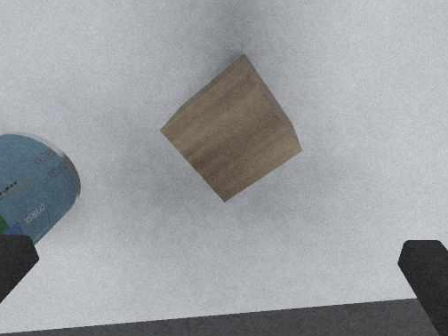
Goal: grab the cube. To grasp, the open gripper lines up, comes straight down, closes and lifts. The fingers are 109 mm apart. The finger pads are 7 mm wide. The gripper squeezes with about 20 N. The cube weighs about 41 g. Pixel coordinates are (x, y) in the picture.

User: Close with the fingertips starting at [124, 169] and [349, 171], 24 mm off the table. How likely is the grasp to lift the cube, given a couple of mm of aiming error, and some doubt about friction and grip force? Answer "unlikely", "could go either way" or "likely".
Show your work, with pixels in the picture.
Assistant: Way in: clear.
The fingers overlap it by 18 mm from their tips.
They meet a corner or a slope.
That's too steep for friction to hold.
Answer: unlikely
